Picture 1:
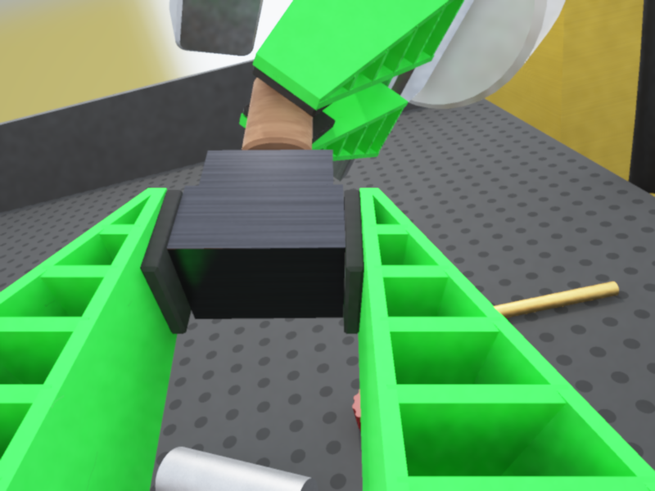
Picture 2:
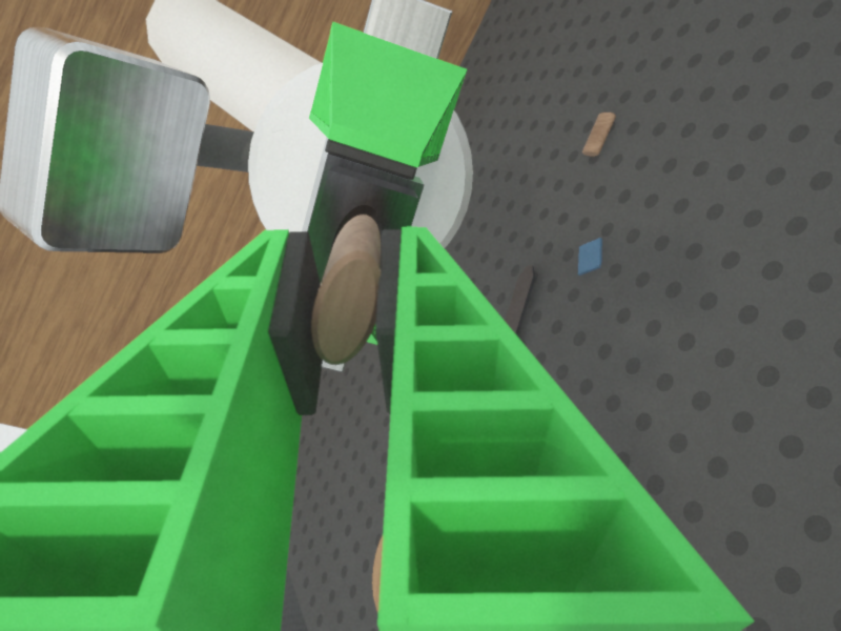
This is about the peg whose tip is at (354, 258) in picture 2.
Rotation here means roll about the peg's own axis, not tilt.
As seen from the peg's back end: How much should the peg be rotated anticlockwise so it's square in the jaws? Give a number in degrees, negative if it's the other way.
+18.9
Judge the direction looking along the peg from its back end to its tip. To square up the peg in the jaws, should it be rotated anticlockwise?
Yes
